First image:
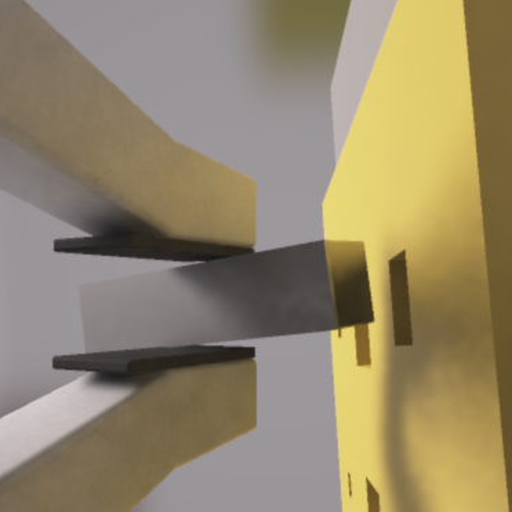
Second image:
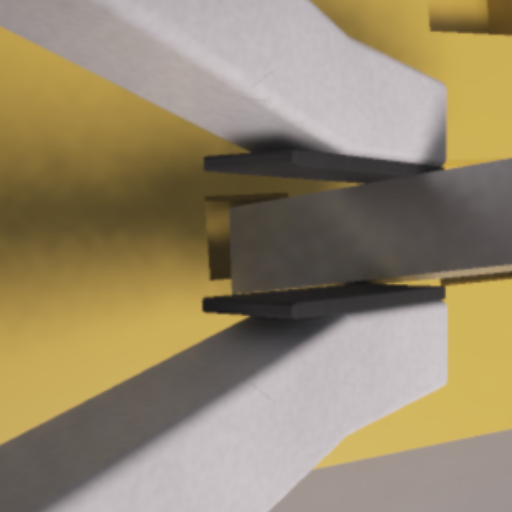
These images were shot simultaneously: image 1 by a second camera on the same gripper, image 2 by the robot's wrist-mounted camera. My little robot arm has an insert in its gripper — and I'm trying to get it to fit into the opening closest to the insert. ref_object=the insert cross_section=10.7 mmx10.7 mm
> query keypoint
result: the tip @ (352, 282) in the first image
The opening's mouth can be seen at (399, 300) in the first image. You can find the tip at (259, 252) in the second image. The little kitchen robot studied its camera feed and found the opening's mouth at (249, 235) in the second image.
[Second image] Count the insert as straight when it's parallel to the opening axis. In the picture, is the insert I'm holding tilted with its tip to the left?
Yes
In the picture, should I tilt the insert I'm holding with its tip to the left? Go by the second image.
No
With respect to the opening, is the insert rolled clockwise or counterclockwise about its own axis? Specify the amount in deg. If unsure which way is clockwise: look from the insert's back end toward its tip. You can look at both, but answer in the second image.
clockwise, 4 degrees
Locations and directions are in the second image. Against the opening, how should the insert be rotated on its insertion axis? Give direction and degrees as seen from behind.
Anticlockwise 4°
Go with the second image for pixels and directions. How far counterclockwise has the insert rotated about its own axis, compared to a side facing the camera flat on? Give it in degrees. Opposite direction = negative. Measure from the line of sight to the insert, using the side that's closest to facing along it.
-8
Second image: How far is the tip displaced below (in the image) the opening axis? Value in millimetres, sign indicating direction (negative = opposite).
2.5
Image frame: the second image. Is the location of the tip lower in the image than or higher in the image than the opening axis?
lower
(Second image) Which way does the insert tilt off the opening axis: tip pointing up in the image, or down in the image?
down
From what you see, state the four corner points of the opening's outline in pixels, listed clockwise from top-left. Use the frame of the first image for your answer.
(388, 260), (405, 248), (412, 346), (394, 345)
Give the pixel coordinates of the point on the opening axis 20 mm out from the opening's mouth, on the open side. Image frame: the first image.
(236, 309)
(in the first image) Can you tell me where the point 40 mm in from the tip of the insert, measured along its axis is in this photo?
(120, 316)
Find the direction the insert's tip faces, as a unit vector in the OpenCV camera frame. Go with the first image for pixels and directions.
[0.83, -0.14, -0.54]
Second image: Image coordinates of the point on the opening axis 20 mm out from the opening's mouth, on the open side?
(288, 226)
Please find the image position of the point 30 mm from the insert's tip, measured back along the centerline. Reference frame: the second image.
(459, 225)
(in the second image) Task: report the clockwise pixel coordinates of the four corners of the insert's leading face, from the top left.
(227, 208), (286, 214), (289, 293), (230, 294)
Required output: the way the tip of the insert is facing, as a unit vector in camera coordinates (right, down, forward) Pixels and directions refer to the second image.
[-0.86, 0.13, 0.49]
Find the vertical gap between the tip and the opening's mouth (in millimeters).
5.7 mm
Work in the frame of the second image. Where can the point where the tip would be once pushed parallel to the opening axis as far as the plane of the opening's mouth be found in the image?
(249, 253)
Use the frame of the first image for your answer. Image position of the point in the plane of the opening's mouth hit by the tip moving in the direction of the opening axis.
(398, 280)
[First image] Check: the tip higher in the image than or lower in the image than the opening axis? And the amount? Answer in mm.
higher, 2.5 mm
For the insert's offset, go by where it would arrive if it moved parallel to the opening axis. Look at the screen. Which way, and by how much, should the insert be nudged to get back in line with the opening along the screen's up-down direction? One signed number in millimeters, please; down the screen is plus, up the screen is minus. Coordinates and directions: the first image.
+2.5 mm
